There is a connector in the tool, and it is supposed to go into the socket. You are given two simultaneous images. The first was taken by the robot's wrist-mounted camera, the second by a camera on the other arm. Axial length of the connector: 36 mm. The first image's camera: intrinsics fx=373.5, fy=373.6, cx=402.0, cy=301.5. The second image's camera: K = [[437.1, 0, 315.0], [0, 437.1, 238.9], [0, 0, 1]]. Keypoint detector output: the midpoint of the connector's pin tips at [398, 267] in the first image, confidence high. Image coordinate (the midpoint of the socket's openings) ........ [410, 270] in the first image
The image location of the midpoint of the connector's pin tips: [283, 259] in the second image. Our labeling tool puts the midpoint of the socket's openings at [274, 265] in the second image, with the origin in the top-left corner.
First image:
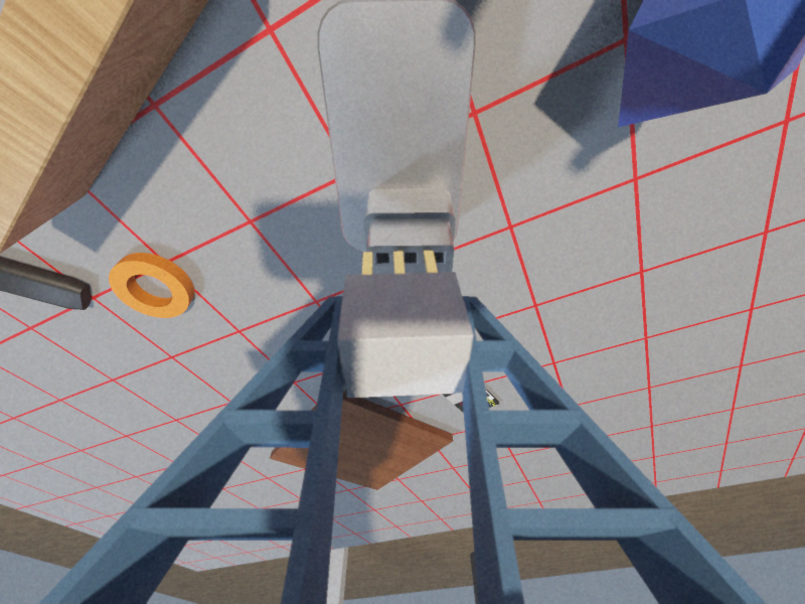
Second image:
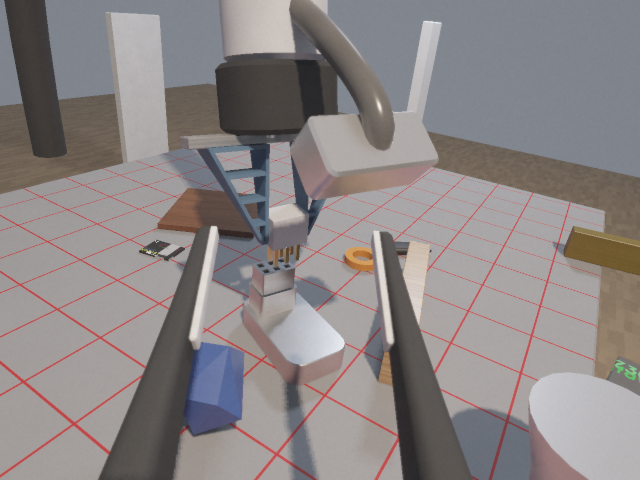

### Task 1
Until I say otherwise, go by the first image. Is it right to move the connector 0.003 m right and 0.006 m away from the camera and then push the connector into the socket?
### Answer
No. Tilt the connector's back end 2.9 degrees left and 2.2 degrees away from the camera, pivoting on its leading end. Then make that move, and guide it straight in.
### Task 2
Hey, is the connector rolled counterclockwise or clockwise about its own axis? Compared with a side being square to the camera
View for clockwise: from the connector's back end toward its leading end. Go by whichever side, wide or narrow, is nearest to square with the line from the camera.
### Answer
Clockwise
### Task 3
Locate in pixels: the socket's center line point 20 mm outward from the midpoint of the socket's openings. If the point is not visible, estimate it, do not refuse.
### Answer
[411, 315]
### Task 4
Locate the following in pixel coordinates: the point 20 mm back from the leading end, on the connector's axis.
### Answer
[401, 315]
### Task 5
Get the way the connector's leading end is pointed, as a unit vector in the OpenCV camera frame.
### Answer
[-0.05, -0.62, 0.78]
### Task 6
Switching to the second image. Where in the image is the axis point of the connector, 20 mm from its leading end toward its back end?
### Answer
[284, 233]
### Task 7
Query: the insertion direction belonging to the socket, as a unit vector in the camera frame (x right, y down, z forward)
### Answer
[-0.09, 0.88, 0.46]
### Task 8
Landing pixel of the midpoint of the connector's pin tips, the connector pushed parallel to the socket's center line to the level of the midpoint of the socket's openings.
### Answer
[282, 268]
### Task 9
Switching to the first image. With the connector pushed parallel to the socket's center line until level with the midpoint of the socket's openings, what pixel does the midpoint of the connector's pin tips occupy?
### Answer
[398, 252]
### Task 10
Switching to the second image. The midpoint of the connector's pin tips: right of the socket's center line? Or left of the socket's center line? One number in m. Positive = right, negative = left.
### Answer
0.006
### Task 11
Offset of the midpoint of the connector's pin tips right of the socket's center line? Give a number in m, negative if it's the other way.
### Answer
0.006
